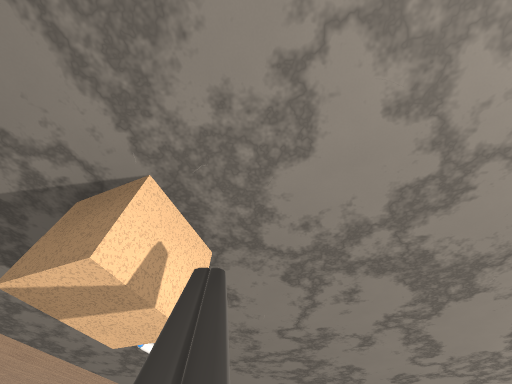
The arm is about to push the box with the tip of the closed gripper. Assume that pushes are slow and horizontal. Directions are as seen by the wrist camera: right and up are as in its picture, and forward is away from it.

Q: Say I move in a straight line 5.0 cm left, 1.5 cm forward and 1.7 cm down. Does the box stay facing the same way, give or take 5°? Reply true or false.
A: true

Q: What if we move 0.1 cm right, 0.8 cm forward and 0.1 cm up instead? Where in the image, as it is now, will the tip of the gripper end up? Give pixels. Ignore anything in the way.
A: (217, 265)

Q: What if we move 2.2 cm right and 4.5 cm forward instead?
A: (258, 248)

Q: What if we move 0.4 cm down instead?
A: (210, 280)
